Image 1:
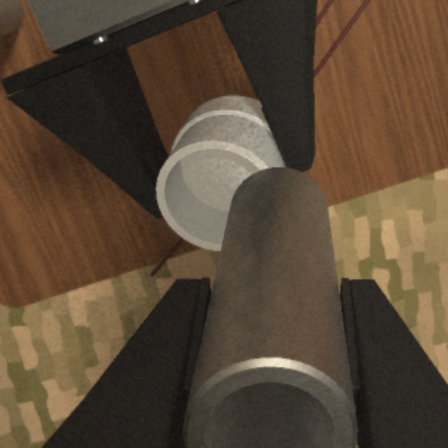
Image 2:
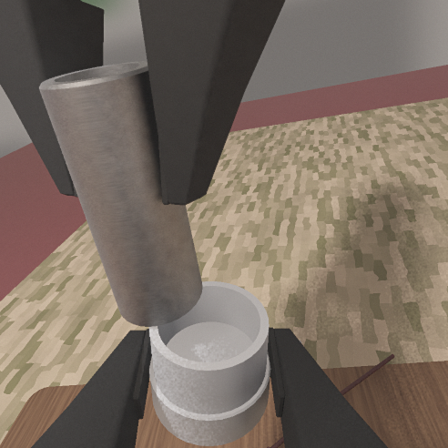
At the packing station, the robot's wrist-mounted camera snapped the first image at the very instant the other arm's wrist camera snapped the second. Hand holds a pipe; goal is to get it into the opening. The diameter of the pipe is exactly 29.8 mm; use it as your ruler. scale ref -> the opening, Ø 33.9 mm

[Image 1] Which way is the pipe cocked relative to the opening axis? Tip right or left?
left

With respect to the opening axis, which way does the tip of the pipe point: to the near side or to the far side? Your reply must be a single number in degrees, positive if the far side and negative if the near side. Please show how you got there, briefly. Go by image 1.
Tip at [279, 213]
50 mm back along its center line: [274, 330]
If it were straight, that would be at [250, 349]
The difference has a component of 23.3 px to the near side
At about 3.65 px/mm, that's 23.3 / 3.65 = 6.4 mm
Its rear end leans asin(6.4 / 50) = 7° that way, so its tip points to the far side
Answer: 7

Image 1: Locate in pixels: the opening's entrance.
[217, 197]

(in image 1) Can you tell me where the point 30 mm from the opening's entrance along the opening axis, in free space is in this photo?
[191, 263]

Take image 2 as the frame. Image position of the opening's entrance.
[209, 319]

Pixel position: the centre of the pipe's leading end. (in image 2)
[160, 292]

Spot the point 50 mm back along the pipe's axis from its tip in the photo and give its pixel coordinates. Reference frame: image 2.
[124, 162]

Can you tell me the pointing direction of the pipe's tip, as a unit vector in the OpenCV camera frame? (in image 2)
[0.14, 0.89, 0.44]

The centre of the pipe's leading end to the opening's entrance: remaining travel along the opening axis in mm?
3.2 mm

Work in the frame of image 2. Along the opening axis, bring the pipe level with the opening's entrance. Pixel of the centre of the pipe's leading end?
[161, 300]

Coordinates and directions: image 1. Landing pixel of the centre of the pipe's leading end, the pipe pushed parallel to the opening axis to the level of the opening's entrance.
[280, 207]
